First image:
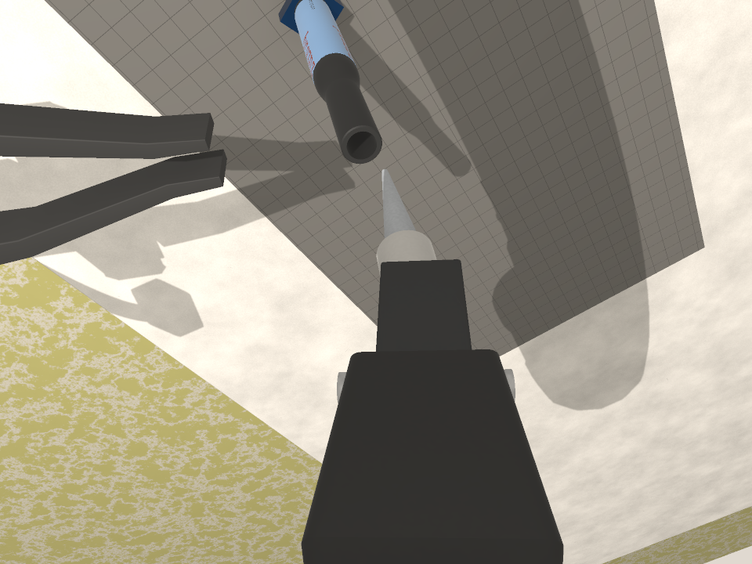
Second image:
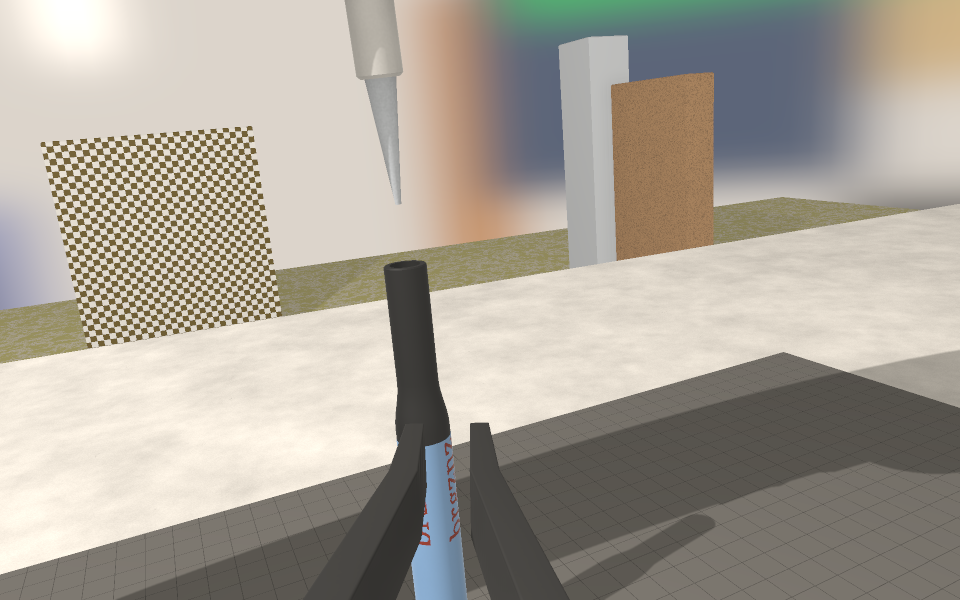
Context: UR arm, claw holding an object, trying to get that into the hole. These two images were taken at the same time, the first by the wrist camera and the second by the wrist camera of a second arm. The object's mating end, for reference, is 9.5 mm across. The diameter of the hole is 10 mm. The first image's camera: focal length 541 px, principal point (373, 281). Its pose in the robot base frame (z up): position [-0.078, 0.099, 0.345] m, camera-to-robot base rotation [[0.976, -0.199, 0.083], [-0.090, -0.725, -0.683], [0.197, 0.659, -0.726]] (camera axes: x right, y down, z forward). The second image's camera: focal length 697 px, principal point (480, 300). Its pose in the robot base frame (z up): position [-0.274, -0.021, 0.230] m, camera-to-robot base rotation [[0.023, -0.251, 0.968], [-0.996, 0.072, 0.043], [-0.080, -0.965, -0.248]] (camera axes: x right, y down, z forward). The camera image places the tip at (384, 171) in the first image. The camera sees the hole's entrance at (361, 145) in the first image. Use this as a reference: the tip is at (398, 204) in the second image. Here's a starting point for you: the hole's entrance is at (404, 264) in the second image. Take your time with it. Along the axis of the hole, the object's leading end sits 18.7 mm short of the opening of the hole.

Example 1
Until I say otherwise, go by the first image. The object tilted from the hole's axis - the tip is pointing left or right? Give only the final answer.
Right
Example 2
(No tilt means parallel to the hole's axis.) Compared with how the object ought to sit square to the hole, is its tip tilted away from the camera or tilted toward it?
Away from the camera
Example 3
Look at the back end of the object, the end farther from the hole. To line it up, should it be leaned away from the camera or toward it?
Away
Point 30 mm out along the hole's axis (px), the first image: (380, 196)
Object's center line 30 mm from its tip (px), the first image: (399, 231)
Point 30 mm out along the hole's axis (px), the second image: (394, 168)
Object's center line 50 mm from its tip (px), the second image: (374, 35)
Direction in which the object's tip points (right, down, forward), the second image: [0.10, 0.94, 0.33]
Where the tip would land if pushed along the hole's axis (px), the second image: (404, 262)
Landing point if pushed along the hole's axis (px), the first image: (372, 142)
